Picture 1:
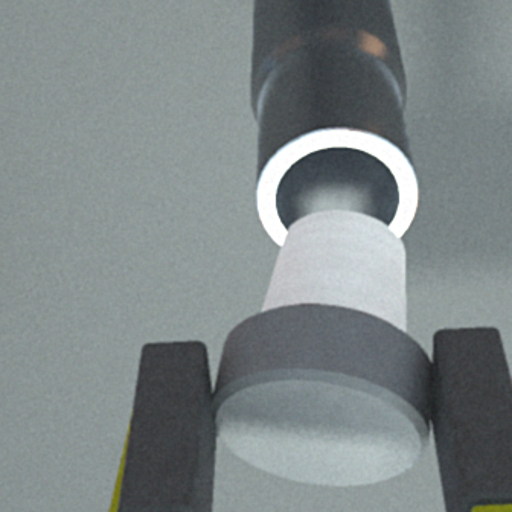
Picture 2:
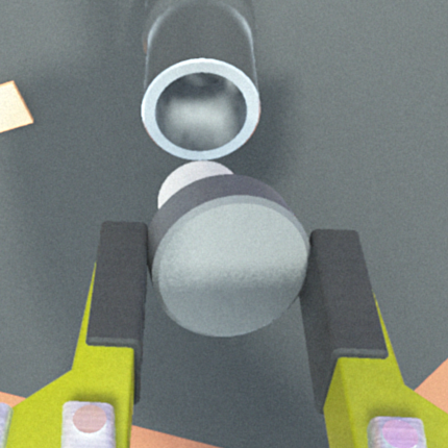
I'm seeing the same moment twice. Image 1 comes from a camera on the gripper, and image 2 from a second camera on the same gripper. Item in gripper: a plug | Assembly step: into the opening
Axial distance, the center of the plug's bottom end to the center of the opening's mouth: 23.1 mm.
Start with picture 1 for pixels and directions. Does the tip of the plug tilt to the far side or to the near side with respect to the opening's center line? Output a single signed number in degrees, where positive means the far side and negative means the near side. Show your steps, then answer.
Tip at [343, 251]
30 mm back along its center line: [317, 434]
If it were straight, that would be at [356, 396]
The difference has a component of 42.9 px to the far side
At about 5.83 px/mm, that's 42.9 / 5.83 = 7.4 mm
Its tail end leans asin(7.4 / 30) = 14° that way, so its tip points to the near side
Answer: -14

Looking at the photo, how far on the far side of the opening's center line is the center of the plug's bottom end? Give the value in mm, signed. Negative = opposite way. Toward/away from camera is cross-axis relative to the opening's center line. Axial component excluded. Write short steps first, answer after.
Picture 1: tip at [343, 251], opening at [337, 200]
Picture 2: tip at [199, 200], opening at [200, 113]
Let g be the gap along the axis, d the offset away from picture 1's camera, and s the offset to the right in picture 1
s ≈ 0.3 mm
In picture 1 it looks 7.3 mm out along the axis: 0.55 g + 0.84 d = 7.3
In picture 2 it looks 17.7 mm out along the axis: 0.53 g - 0.85 d - 0.03 s = 17.7
Solving: g = 23.1 mm, d = -6.4 mm
Answer: -6.4

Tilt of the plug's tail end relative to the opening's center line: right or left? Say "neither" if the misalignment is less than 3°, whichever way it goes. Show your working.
Tip at [343, 251]
30 mm back along its center line: [317, 434]
If it were straight, that would be at [356, 396]
The difference has a component of 42.6 px left
At about 8.11 px/mm, that's 42.6 / 8.11 = 5.3 mm
Its tail end leans asin(5.3 / 30) = 10° that way, so its tip points right
Answer: left
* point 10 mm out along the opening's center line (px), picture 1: [340, 235]
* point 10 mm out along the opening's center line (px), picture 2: [201, 138]
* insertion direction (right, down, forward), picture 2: [0.06, -0.68, 0.73]
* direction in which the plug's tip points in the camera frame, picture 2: [-0.11, -0.47, 0.88]
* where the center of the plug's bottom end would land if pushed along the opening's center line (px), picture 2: [198, 137]
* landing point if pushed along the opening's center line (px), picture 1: [336, 166]

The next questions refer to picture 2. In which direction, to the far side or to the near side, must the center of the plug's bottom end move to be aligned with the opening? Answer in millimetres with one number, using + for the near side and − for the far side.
6.4

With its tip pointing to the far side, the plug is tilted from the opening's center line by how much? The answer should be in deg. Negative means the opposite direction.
14

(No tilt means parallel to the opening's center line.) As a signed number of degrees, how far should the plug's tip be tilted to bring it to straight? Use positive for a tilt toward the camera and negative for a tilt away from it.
+14°
